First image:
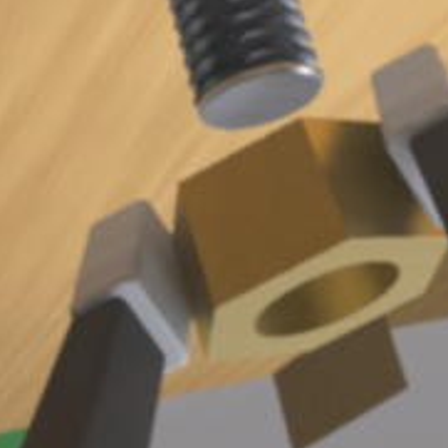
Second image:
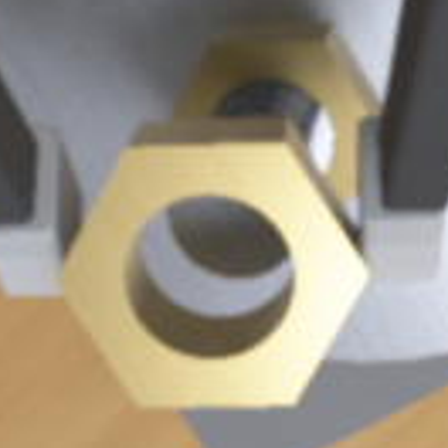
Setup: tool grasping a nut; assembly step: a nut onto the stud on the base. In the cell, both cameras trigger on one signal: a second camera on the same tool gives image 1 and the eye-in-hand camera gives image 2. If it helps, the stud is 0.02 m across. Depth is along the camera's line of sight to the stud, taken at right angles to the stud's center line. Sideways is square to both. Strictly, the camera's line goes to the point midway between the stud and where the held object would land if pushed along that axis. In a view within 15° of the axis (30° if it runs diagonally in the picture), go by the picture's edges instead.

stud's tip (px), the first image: (262, 102)
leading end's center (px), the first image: (283, 182)
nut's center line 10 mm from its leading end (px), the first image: (308, 249)
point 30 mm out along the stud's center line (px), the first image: (323, 310)
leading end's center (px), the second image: (220, 240)
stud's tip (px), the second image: (235, 216)
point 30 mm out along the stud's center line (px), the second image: (197, 296)
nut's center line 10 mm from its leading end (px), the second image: (214, 261)
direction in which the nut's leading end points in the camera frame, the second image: [0.00, -0.22, 0.98]
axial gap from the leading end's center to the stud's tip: 0.0126 m
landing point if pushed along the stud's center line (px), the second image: (234, 209)
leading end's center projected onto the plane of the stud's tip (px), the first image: (259, 100)
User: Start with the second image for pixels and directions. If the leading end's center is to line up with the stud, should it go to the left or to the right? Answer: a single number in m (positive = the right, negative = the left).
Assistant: 0.0004
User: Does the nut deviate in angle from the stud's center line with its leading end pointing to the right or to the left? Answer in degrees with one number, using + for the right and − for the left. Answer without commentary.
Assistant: -3
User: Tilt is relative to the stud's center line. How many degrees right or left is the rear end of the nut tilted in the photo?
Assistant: 3° right.
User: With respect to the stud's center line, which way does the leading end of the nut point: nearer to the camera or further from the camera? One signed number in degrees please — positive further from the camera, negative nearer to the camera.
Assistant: 6
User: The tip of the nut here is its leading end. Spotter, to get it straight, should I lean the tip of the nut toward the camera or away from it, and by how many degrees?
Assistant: Toward the camera, 6°
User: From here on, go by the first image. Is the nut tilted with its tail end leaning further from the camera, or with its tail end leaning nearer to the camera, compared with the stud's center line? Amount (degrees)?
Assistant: 5 deg nearer
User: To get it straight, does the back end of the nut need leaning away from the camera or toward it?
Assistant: Away from the camera
